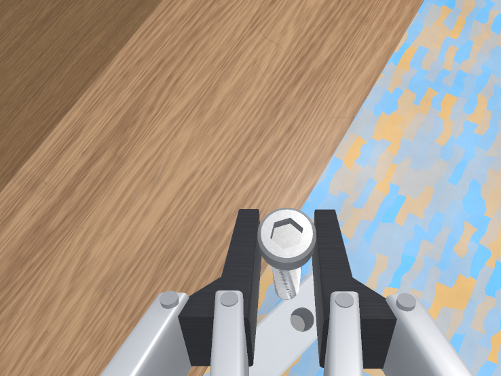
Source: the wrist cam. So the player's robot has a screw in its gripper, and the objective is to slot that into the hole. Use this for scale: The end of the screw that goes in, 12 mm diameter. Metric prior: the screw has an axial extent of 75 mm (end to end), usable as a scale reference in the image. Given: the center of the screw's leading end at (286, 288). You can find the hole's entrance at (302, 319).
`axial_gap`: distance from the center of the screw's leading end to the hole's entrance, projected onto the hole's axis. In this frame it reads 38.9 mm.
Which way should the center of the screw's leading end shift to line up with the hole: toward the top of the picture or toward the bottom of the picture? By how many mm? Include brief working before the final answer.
Leading end at (286, 288), hole at (302, 319)
Gap along the axis ≈ 38.9 mm
Pushed straight in, it lands at (281, 299)
Its miss has a component of 20.3 px toward the top of the picture
Scale that way ≈ 1.77 px/mm
Offset = 20.3 / 1.77 = 11.5 mm
=> Down, 11.5 mm
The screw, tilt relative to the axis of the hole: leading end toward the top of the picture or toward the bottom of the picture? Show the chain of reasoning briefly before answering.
Leading end at (286, 288)
50 mm back along its center line: (286, 257)
If it were straight, that would be at (296, 266)
The difference has a component of 9.8 px toward the top of the picture
At about 2.67 px/mm, that's 9.8 / 2.67 = 3.7 mm
Its rear end leans asin(3.7 / 50) = 4° that way, so its leading end points toward the bottom of the picture
=> Down
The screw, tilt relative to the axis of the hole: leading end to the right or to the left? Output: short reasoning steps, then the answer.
Leading end at (286, 288)
50 mm back along its center line: (286, 257)
If it were straight, that would be at (296, 266)
The difference has a component of 9.9 px to the left
At about 2.72 px/mm, that's 9.9 / 2.72 = 3.6 mm
Its rear end leans asin(3.6 / 50) = 4° that way, so its leading end points to the right
=> Right
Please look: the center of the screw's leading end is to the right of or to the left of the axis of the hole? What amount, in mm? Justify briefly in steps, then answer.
Leading end at (286, 288), hole at (302, 319)
Gap along the axis ≈ 38.9 mm
Pushed straight in, it lands at (281, 299)
Its miss has a component of 20.4 px to the left
Scale that way ≈ 1.74 px/mm
Offset = 20.4 / 1.74 = 11.7 mm
=> Left, 11.7 mm
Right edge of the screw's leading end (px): (298, 288)
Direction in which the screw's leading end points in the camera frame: [0.03, 0.37, 0.93]
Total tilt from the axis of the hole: 6°
